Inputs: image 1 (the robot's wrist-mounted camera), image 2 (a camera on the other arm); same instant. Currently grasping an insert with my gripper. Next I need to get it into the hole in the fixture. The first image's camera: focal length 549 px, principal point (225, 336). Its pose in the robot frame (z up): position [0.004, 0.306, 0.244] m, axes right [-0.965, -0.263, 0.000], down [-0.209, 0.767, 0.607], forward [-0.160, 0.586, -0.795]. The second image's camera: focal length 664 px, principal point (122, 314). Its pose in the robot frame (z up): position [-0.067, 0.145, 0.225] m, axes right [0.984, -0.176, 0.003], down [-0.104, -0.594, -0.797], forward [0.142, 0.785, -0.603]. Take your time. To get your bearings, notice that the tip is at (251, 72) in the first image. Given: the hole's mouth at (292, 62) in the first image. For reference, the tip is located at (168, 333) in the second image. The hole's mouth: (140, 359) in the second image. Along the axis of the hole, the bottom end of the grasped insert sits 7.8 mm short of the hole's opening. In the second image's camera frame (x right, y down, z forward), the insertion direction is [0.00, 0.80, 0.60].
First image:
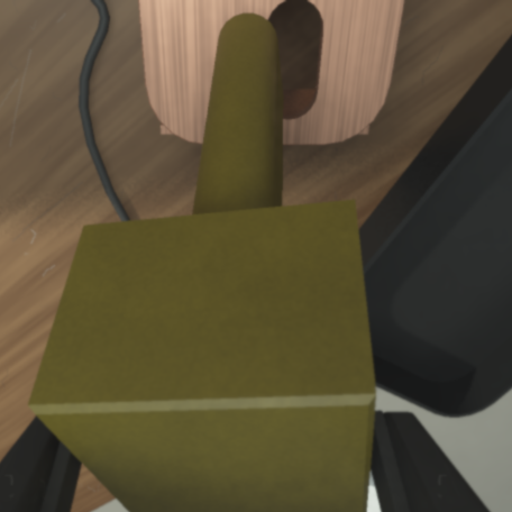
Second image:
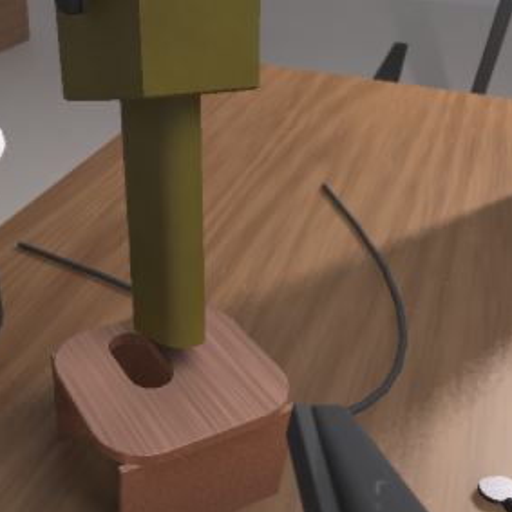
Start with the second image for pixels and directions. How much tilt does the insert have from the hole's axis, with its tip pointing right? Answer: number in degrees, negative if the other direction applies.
4.8

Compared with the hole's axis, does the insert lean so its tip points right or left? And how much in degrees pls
Right, 4.8°

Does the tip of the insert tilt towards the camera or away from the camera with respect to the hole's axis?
Towards

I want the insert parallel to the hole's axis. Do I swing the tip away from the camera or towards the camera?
Away

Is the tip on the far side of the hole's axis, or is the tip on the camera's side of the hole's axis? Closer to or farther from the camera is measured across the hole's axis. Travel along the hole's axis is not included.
Far side

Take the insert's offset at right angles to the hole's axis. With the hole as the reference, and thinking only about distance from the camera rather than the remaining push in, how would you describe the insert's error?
Further from the camera than the target

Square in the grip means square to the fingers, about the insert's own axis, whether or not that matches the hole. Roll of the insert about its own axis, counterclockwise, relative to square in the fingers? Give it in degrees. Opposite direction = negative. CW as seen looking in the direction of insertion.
10.3

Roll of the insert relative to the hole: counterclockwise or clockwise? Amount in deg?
Counterclockwise, 9.7°

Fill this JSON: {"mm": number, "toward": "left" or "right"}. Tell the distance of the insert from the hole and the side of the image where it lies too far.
{"mm": 11, "toward": "right"}
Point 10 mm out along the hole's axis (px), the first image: (295, 69)
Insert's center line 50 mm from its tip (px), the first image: (244, 178)
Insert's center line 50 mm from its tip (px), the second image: (163, 206)
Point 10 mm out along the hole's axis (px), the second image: (140, 339)
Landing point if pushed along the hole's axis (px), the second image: (167, 348)
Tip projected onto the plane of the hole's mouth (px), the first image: (250, 66)
